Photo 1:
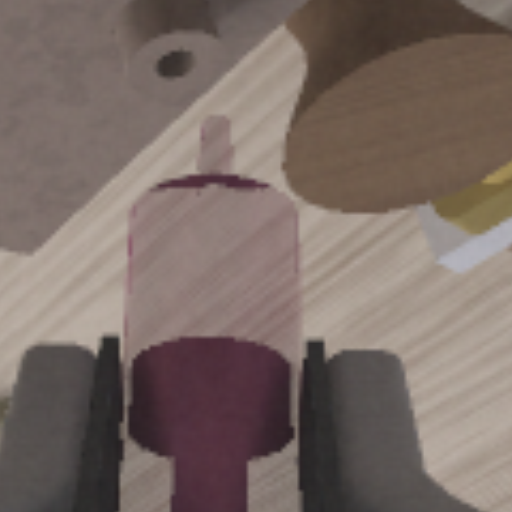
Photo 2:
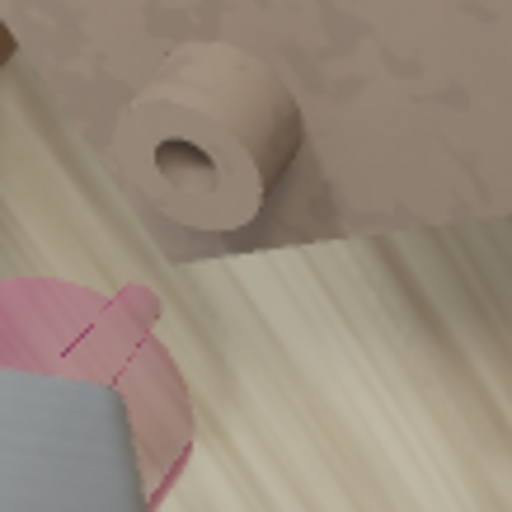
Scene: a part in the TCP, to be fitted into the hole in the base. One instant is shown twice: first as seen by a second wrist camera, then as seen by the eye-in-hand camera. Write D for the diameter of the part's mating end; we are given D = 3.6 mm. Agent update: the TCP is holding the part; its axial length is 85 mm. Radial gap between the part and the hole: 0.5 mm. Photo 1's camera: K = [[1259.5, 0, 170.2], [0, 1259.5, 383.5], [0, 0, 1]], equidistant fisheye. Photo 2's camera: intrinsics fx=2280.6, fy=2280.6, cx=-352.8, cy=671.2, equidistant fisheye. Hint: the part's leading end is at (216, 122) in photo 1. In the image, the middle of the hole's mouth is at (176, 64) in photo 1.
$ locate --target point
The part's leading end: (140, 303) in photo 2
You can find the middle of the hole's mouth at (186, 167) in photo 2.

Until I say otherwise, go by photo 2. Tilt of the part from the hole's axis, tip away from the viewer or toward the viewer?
Away

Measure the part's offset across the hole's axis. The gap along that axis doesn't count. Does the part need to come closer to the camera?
Yes.

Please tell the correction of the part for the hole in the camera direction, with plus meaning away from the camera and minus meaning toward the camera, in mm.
-1 mm

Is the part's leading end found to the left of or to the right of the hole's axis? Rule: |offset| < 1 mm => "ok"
Right

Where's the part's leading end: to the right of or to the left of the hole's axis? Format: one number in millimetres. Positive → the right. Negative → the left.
+3
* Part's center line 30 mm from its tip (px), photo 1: (211, 397)
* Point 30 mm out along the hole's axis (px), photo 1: (251, 307)
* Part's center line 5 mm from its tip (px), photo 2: (109, 343)
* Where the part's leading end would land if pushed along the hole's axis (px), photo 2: (211, 201)
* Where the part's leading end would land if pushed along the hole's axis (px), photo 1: (191, 47)

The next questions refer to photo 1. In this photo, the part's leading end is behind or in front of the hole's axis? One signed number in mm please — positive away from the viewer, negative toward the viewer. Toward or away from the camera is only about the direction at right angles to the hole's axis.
-2

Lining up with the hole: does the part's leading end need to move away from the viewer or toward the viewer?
Away
